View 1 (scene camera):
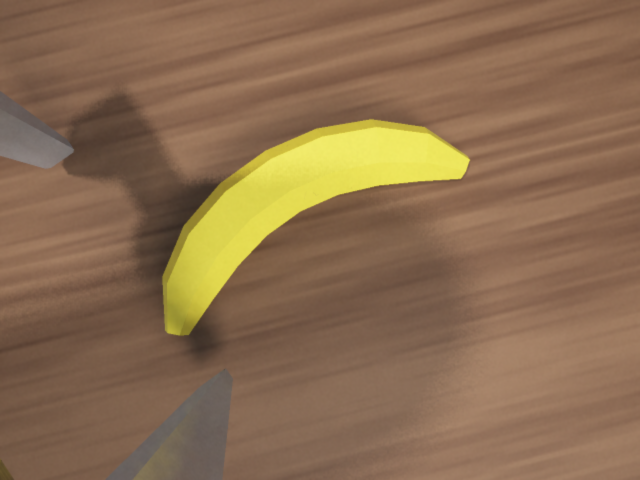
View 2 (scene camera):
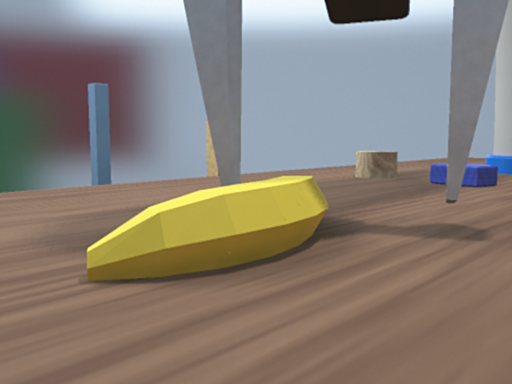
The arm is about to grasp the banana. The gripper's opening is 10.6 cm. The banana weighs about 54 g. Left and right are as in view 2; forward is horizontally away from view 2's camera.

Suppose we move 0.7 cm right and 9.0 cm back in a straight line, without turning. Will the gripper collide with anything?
Yes
